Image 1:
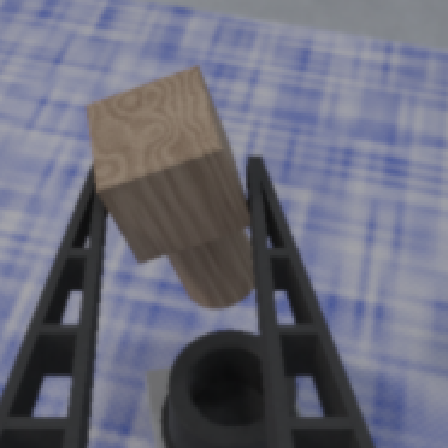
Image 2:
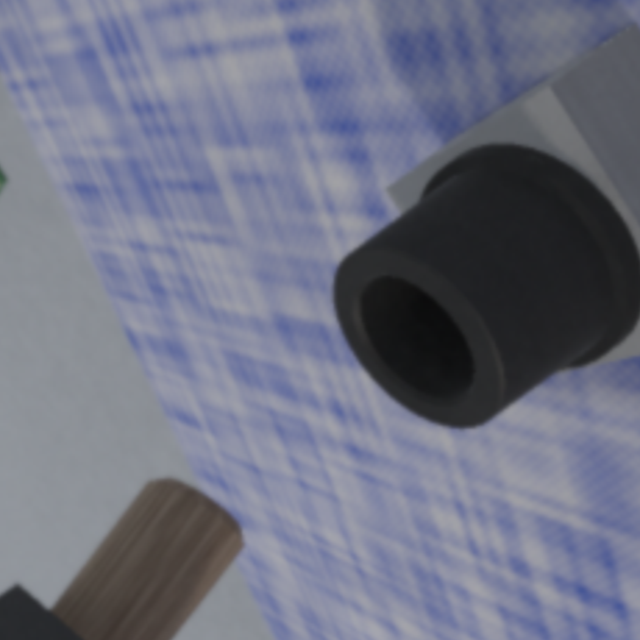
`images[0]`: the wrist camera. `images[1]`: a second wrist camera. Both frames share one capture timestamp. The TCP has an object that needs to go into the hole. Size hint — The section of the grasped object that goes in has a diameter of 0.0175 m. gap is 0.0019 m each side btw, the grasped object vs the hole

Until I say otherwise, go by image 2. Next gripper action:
Tilt the object's back end 17° toward the top of the picture and 5° to the near side, pivoting on its tip. Move the object 5.7 mm to the near side. Then push it straight in.
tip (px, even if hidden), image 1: x=224, y=279
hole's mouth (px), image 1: x=232, y=384
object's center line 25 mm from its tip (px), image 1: x=191, y=211
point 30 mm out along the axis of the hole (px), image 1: x=238, y=315
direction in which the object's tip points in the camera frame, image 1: [0.30, 0.68, 0.67]
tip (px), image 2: x=203, y=503
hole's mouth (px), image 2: x=410, y=341
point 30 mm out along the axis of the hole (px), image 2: x=243, y=464
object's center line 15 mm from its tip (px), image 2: x=142, y=582
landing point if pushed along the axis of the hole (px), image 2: x=399, y=360
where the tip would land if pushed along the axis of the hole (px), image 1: x=219, y=366
